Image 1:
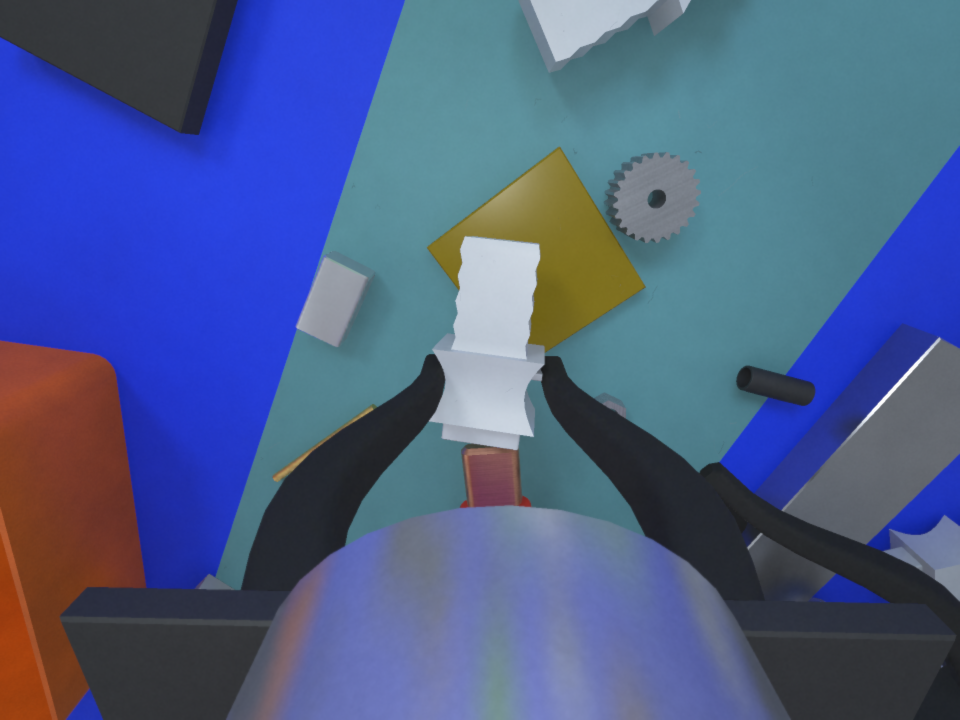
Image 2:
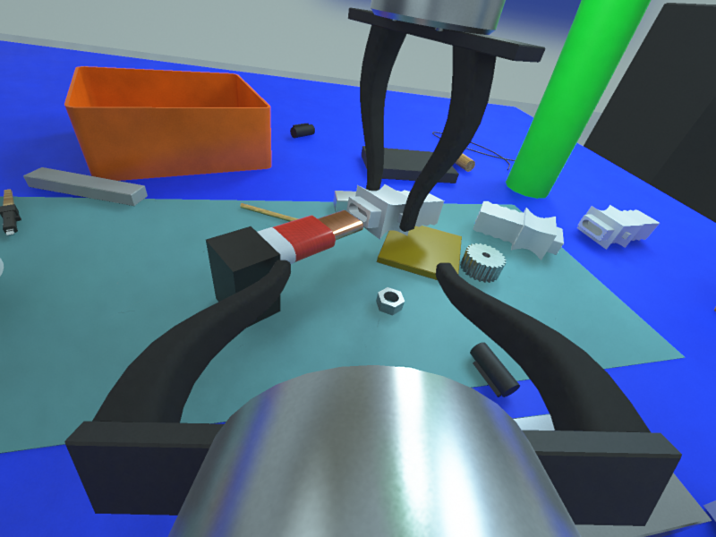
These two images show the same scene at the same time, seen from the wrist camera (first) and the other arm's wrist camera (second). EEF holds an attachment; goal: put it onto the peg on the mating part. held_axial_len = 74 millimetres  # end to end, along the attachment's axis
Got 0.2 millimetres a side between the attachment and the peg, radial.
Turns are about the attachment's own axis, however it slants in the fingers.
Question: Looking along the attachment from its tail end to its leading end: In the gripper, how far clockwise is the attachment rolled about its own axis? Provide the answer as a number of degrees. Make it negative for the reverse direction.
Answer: 6.5
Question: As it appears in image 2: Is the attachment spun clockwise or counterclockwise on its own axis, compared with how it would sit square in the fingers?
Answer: counterclockwise
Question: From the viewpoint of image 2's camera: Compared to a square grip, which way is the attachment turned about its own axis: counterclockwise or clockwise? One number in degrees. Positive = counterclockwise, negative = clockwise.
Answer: 6.5
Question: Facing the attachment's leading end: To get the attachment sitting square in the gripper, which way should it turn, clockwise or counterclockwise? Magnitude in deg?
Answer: clockwise, 6.5°
